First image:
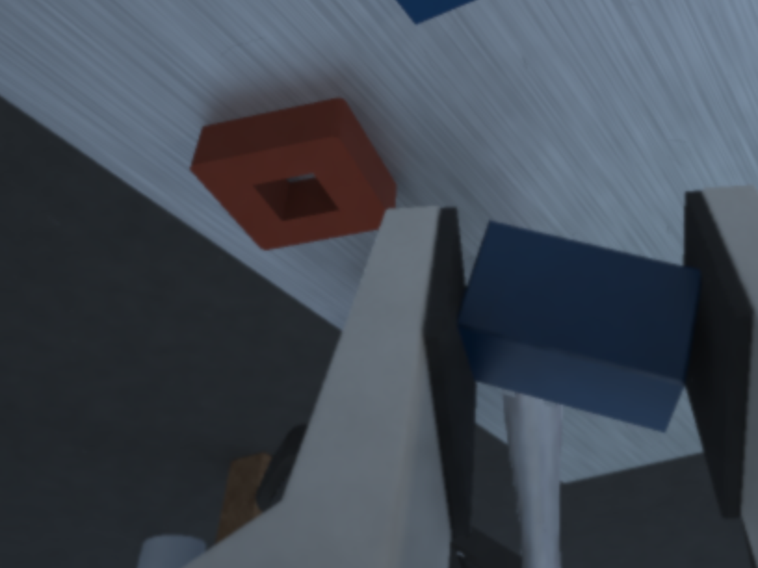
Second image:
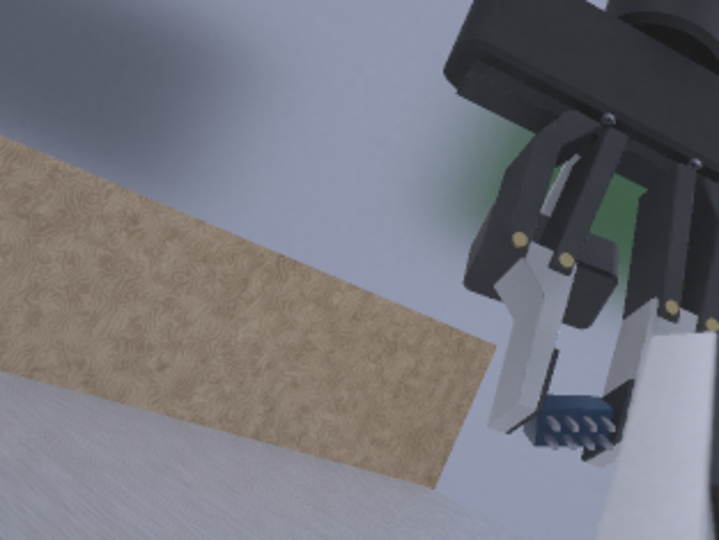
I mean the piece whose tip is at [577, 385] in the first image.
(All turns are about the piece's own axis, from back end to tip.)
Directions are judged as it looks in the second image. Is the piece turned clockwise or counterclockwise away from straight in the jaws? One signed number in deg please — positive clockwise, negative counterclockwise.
-18.7

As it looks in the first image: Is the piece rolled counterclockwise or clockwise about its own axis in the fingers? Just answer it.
Clockwise
